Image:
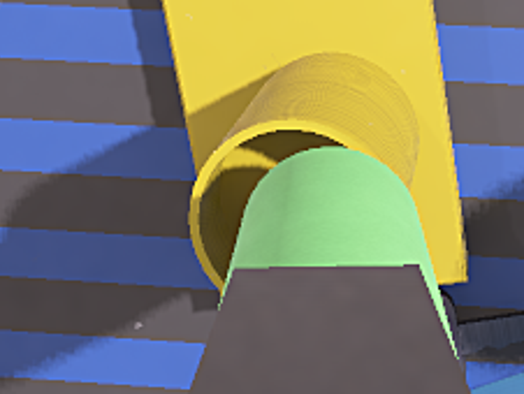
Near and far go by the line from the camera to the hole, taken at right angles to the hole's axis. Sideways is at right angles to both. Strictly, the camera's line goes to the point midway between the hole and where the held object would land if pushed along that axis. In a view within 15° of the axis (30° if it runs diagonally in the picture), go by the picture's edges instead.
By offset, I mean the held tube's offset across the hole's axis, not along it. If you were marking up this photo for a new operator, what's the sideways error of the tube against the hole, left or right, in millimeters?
Right, 6.3 mm
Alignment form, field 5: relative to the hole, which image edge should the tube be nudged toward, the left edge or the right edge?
Left edge
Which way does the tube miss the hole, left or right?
right
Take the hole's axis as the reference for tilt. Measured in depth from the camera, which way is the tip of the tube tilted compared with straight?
Away from the camera
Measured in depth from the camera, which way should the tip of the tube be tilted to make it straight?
Toward the camera
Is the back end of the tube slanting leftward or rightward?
It slants rightward.
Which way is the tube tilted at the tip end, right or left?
Left
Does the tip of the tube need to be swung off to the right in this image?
Yes.
